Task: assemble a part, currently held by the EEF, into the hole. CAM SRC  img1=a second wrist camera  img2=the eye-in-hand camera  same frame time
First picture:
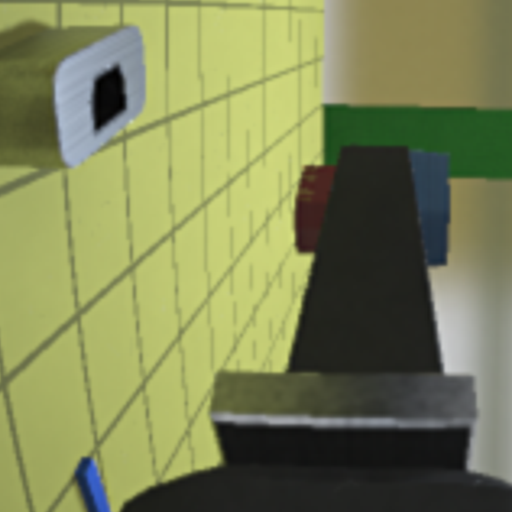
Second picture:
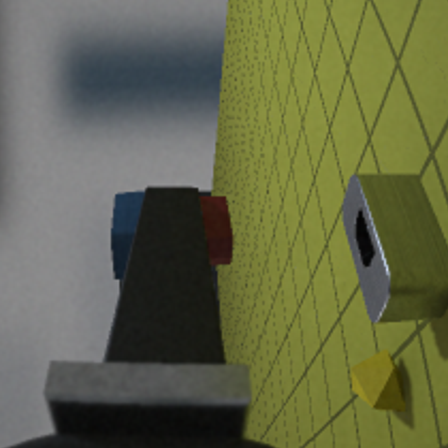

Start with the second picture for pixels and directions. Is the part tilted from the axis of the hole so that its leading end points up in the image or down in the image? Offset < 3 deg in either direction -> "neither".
neither
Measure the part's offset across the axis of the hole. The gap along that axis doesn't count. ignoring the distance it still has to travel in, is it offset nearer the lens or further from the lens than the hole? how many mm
nearer the lens, 28.6 mm
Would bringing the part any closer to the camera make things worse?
Yes
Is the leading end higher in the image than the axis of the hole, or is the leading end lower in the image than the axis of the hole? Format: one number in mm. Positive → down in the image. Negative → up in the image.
-4.2
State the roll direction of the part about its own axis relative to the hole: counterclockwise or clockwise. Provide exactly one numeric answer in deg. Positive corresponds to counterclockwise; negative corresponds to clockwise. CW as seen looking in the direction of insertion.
13
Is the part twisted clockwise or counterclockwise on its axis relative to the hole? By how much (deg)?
13 deg counterclockwise
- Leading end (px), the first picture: [300, 204]
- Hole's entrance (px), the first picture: [109, 95]
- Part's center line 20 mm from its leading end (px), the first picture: [377, 206]
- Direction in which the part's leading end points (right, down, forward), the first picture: [-1.00, -0.03, 0.04]
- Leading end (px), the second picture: [228, 232]
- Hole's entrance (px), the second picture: [363, 240]
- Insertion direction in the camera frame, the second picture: [1.00, -0.02, 0.04]
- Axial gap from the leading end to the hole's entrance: 57.2 mm
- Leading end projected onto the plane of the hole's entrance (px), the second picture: [389, 227]
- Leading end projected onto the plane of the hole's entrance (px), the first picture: [98, 197]
